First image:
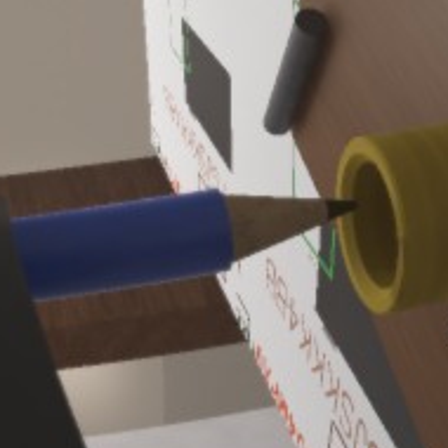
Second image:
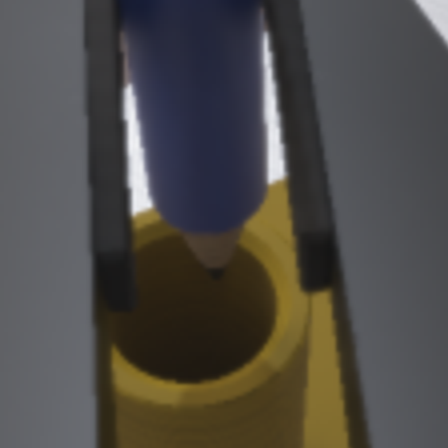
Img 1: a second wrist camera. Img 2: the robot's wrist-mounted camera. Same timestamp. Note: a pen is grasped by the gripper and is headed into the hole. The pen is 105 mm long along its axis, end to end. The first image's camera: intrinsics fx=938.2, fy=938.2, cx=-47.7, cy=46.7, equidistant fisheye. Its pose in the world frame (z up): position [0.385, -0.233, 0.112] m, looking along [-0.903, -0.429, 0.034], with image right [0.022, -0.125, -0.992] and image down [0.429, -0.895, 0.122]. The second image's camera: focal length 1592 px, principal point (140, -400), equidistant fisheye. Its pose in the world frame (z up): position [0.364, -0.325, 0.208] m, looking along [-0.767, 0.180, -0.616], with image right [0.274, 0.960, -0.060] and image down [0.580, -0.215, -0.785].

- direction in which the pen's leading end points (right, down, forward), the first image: [0.99, -0.14, -0.04]

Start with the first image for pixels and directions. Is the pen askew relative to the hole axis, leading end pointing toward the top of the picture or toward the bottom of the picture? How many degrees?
up, 1 deg

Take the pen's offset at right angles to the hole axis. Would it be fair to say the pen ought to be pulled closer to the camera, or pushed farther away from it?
pushed
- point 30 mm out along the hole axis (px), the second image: (176, 140)
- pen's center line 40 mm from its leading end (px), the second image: (194, 43)
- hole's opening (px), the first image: (367, 226)
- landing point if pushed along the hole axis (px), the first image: (366, 202)
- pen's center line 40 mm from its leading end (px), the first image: (54, 256)
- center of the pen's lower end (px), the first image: (356, 204)
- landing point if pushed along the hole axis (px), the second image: (217, 282)
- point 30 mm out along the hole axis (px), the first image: (146, 263)
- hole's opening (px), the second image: (190, 300)
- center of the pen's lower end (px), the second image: (216, 275)

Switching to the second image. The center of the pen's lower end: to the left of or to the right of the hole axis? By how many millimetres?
right, 3 mm

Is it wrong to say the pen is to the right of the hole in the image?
No
